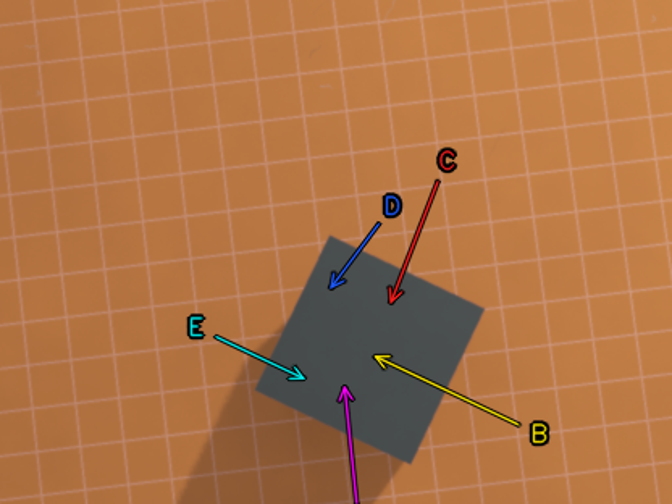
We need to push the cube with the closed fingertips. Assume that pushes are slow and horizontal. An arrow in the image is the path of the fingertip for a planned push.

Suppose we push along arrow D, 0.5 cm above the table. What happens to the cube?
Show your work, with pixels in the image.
The push goes from (378, 223) to (331, 287).
In the image, it goes mostly down.
The center of mass is at (373, 355). Projected to the push's height, it's at (375, 359).
The push's line passes left of the center of mass.
Pushing down, left of the center of mass, turns it counterclockwise.
Answer: It slides, and turns counterclockwise by about 25° (seen from above).
